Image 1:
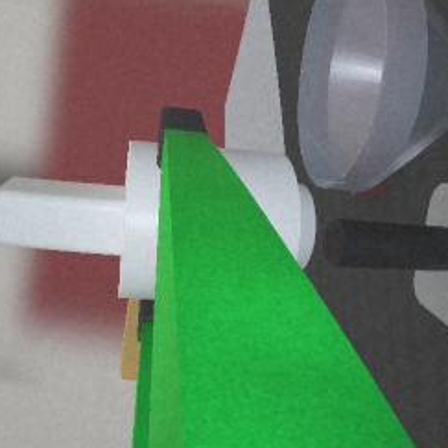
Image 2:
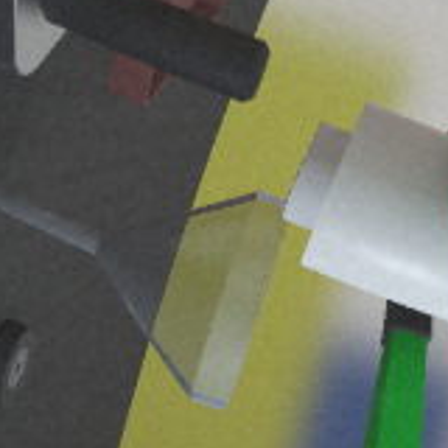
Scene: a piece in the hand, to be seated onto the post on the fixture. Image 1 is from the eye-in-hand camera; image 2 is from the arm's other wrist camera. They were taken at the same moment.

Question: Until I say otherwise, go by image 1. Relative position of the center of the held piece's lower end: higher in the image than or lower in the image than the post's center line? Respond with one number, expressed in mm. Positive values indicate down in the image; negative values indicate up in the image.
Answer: -4
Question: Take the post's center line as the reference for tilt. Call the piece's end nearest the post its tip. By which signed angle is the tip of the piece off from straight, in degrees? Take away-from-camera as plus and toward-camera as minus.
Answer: +5°
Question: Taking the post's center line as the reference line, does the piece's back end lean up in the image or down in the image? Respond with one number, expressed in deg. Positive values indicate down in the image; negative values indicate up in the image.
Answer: 3
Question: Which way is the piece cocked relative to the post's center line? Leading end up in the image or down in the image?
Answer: up
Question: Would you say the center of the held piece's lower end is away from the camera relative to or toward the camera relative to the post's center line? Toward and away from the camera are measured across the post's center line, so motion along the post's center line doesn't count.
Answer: toward
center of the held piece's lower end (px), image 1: (298, 228)
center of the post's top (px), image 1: (329, 242)
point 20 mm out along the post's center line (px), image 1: (274, 237)
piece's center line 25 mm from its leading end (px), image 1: (217, 224)
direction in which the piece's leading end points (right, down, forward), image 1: [0.99, 0.08, 0.11]
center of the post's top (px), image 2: (261, 75)
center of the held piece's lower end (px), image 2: (302, 169)
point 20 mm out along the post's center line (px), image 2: (333, 102)
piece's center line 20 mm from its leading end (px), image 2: (376, 200)
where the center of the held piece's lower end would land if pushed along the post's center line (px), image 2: (234, 143)
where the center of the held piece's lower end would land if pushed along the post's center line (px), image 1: (352, 232)
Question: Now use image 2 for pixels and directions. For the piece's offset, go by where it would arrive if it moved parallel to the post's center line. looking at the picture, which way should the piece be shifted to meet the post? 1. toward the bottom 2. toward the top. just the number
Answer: 2
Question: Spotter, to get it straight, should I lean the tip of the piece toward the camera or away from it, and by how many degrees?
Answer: Toward the camera, 5°
